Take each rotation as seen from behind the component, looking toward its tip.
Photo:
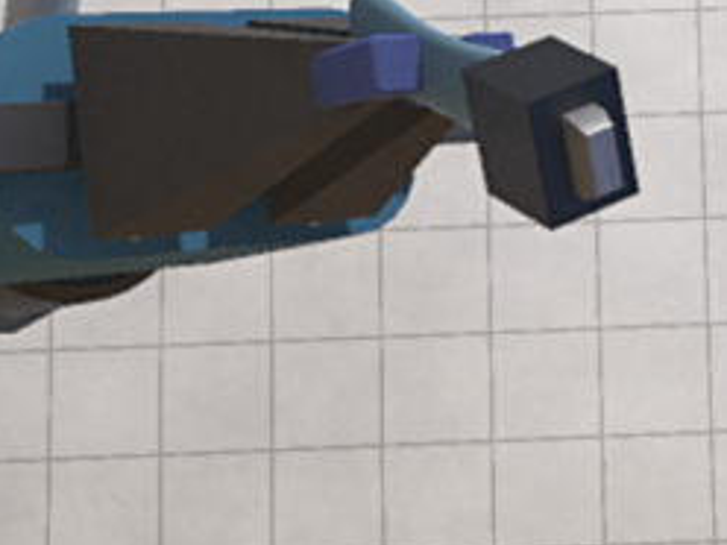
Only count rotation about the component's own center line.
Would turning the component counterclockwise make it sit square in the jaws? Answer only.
yes

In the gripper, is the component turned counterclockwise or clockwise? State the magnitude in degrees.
clockwise, 18°
